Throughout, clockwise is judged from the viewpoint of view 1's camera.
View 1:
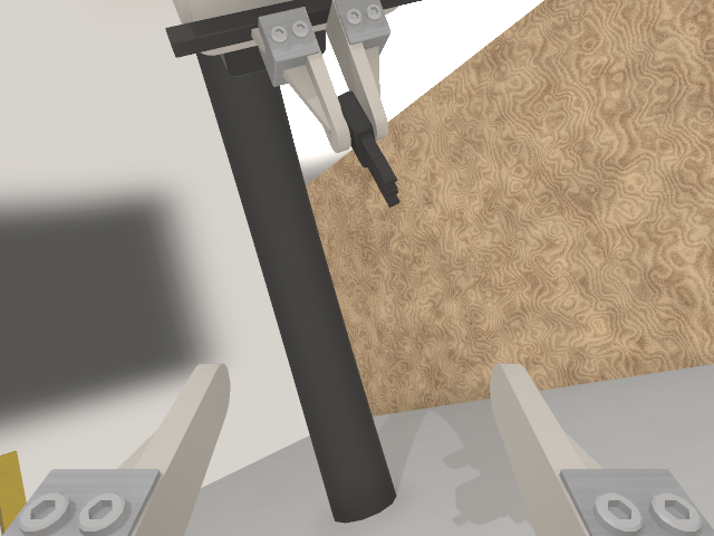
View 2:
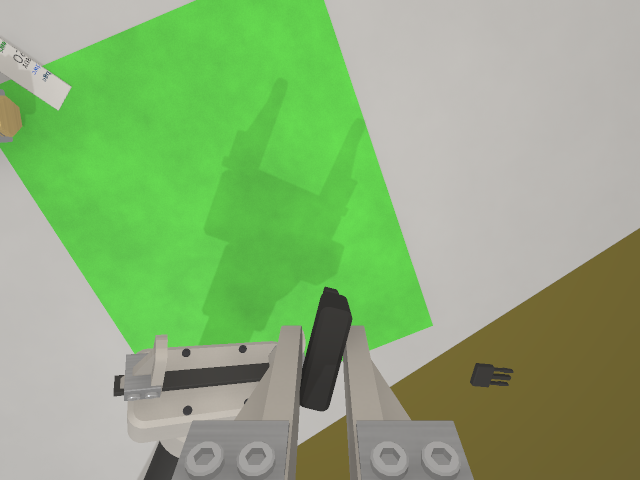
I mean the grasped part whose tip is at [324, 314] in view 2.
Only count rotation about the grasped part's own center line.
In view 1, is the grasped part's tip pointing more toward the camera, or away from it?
toward

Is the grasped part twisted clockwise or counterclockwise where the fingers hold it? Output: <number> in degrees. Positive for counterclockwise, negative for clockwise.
+14.2
